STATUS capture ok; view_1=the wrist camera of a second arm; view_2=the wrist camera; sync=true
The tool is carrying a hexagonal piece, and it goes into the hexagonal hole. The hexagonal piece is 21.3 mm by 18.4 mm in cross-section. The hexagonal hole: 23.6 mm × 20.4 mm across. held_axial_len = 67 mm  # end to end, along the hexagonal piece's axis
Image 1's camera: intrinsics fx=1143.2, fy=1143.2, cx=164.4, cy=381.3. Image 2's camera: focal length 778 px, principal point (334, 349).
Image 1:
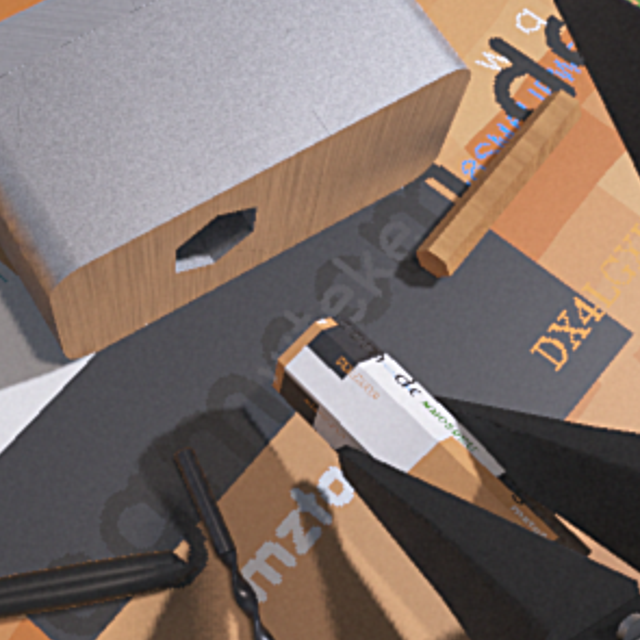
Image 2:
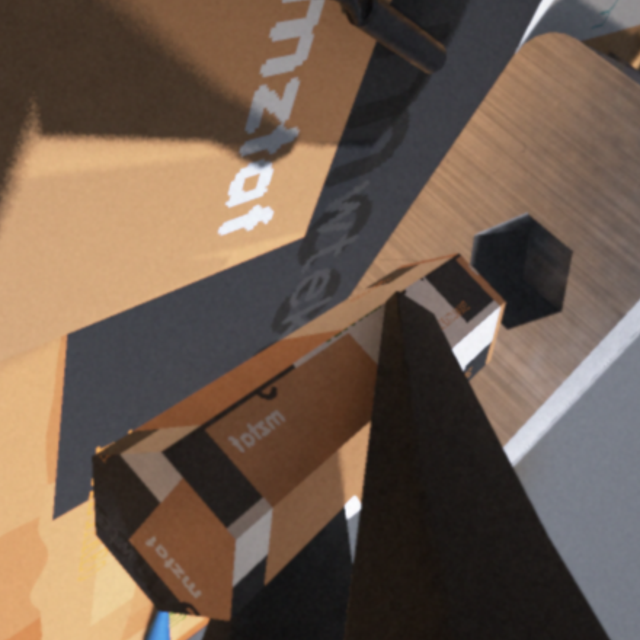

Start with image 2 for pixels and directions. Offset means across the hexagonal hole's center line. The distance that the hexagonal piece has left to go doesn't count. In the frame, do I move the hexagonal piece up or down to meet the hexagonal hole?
up
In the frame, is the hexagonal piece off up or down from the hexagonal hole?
down
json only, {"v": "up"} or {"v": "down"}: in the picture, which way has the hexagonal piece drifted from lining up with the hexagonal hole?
{"v": "down"}
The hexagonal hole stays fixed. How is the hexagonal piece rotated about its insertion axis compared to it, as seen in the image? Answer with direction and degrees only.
clockwise 9 degrees
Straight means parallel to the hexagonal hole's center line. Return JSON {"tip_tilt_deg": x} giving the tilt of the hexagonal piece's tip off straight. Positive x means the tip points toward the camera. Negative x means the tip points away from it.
{"tip_tilt_deg": 3}
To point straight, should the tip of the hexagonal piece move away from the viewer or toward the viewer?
away
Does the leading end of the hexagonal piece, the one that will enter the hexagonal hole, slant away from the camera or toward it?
toward
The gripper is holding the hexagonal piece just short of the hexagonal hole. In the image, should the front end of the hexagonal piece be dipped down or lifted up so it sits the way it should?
down
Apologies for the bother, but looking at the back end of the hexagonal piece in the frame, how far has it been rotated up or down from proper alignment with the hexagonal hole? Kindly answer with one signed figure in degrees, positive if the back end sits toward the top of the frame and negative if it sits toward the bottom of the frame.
-12°
